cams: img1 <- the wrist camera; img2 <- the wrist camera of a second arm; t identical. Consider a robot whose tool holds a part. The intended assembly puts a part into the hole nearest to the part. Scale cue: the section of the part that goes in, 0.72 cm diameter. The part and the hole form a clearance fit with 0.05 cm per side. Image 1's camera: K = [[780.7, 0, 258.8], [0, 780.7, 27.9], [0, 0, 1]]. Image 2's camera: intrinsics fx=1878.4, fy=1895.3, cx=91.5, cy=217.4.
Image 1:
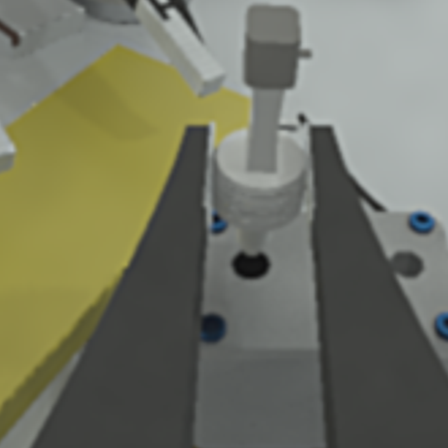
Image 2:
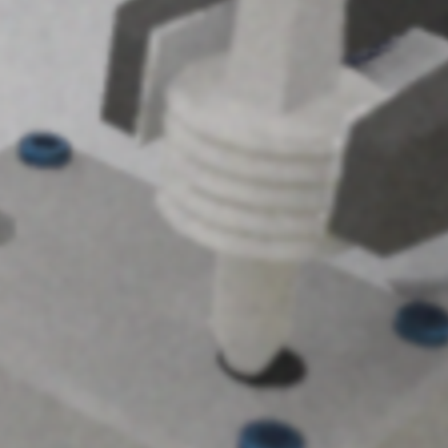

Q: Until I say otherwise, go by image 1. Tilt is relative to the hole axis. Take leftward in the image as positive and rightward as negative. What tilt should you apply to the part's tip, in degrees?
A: -3°

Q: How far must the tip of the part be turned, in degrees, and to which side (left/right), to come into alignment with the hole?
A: 3 degrees, right

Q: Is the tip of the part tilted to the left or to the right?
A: The tip is tilted to the left.

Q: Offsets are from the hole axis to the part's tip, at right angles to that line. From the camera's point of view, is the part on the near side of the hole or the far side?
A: The far side.

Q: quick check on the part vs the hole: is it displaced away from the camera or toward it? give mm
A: away from the camera, 2.9 mm
